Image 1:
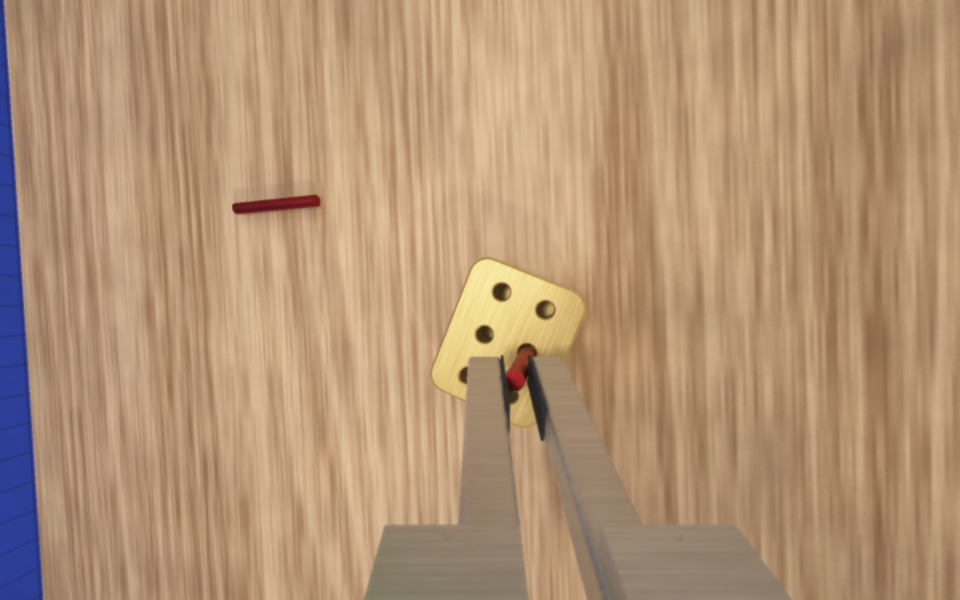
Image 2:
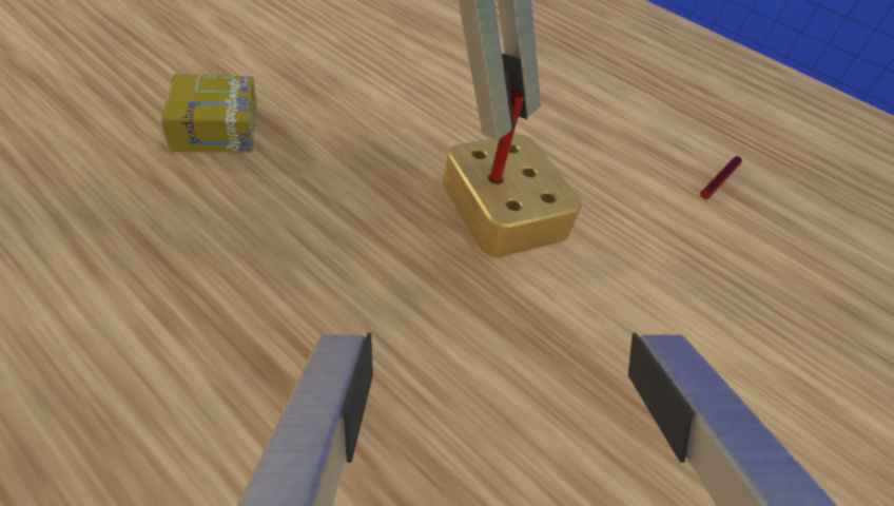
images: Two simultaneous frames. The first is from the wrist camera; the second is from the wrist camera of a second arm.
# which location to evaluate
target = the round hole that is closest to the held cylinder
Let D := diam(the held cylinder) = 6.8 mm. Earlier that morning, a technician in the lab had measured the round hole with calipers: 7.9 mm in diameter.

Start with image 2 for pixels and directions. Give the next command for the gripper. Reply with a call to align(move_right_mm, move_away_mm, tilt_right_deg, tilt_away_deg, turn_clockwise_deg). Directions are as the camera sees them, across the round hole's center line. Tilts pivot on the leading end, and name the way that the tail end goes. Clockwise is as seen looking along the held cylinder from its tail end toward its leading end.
align(0.2, -0.1, 0, 0, 0)
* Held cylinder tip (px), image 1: (526, 353)
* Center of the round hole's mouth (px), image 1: (526, 353)
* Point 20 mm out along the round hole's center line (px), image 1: (523, 361)
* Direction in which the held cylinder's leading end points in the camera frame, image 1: [0.20, -0.03, 0.98]
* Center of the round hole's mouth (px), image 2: (495, 178)
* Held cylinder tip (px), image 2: (495, 177)
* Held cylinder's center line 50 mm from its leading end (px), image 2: (516, 98)
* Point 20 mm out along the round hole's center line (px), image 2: (503, 148)
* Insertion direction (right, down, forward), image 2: [-0.13, 0.66, 0.74]
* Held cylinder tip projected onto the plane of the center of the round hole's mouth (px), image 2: (495, 178)
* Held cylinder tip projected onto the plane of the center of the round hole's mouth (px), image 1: (526, 353)
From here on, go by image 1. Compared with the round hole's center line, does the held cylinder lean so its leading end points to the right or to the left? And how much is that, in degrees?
0.0°
